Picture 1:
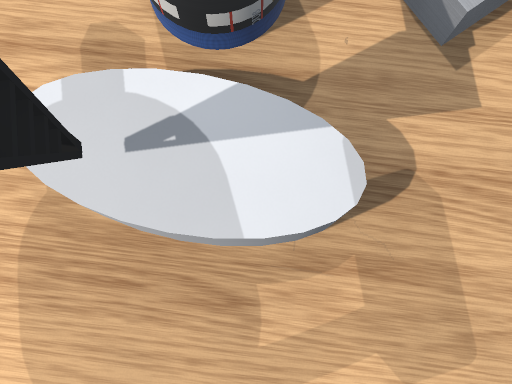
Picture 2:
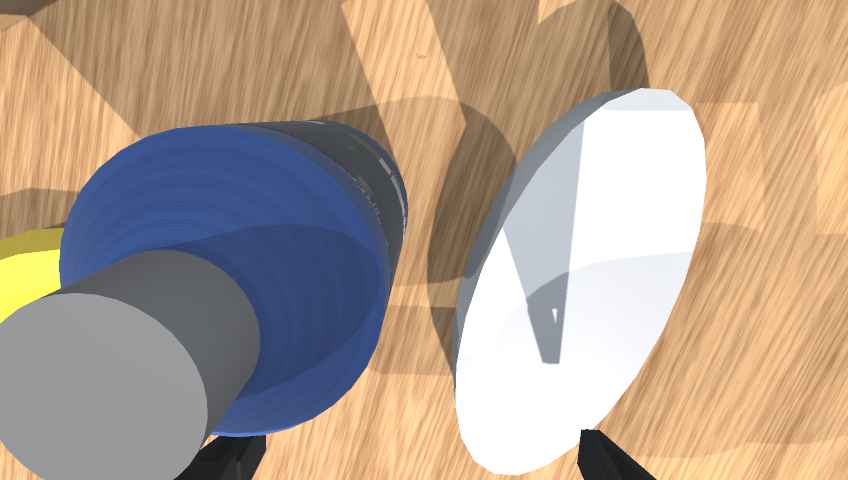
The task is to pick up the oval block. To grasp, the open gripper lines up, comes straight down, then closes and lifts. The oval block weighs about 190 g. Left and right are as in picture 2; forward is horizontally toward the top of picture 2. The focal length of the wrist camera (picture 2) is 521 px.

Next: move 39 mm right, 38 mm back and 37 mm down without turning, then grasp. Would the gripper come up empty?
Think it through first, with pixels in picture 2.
Open fingertips: (405, 466) and (648, 476)
Their height above the table: 19 mm
Way in: clear.
Between the pads: nothing. They close 3 mm to the side of it.
Answer: Yes.
